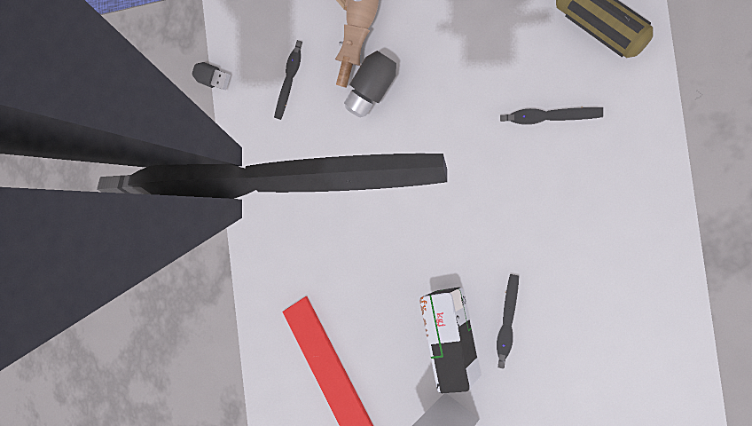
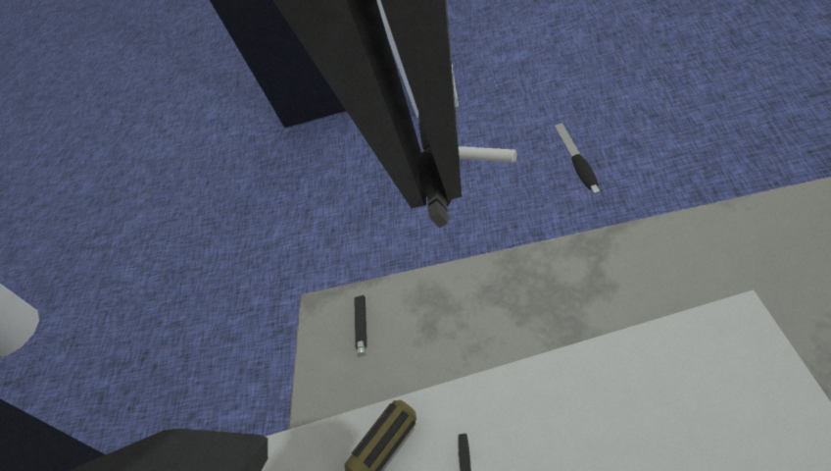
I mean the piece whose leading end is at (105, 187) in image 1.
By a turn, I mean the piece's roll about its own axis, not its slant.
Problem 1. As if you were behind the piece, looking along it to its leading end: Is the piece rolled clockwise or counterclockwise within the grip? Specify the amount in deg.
22° clockwise
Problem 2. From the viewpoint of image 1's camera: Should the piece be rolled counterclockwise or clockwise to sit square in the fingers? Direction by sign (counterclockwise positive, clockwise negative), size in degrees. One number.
+22
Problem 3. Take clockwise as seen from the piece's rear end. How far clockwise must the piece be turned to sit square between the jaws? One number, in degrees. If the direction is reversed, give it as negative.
-22
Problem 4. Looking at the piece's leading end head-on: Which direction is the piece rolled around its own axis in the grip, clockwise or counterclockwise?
counterclockwise
